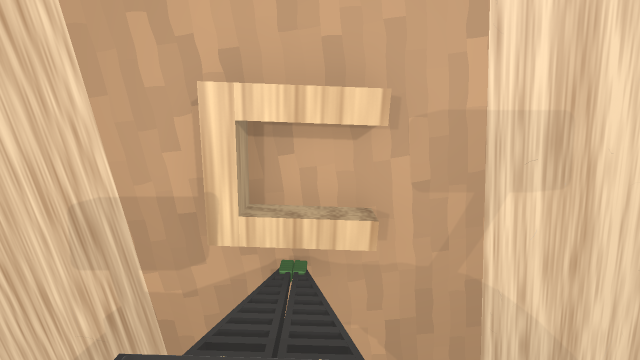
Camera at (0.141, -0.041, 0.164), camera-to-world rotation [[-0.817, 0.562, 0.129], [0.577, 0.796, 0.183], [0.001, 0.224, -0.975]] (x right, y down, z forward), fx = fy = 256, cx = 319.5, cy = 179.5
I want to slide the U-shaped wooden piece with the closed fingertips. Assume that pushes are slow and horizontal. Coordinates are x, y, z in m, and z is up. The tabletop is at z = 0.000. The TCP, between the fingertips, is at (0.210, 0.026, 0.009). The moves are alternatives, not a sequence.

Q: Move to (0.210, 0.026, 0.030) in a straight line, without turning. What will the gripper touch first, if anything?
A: Nothing

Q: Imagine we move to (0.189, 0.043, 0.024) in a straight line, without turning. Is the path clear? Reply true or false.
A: true

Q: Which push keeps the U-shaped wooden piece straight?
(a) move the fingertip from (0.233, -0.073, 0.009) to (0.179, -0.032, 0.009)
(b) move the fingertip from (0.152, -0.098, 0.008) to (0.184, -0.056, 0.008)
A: (a)

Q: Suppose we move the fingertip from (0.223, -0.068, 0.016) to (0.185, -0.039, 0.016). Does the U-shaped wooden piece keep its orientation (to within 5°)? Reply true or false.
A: true

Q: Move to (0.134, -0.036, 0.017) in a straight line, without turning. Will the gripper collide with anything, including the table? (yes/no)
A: yes

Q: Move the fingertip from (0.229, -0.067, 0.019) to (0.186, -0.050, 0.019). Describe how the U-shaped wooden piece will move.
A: It slides, and turns clockwise by about 10° (seen from above).

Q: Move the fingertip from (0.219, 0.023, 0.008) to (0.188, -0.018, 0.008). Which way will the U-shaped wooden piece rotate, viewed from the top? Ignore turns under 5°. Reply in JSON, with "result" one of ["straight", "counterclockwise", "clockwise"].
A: {"result": "straight"}

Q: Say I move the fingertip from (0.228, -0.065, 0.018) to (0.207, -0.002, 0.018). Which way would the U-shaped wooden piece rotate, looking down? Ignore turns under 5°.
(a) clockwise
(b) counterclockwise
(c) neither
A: b

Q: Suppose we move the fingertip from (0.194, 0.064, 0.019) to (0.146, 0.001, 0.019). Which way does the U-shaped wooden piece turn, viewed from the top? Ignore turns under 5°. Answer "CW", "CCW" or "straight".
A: CCW

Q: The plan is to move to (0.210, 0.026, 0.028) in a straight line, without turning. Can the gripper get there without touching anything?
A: Yes.

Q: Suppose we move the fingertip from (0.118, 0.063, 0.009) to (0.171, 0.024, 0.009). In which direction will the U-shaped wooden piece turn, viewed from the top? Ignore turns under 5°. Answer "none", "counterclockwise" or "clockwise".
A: clockwise

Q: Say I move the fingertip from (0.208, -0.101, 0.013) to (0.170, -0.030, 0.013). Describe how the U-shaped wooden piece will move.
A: It slides, and turns clockwise by about 10° (seen from above).

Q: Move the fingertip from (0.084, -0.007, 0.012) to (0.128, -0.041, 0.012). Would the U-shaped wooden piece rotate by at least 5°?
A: Yes.
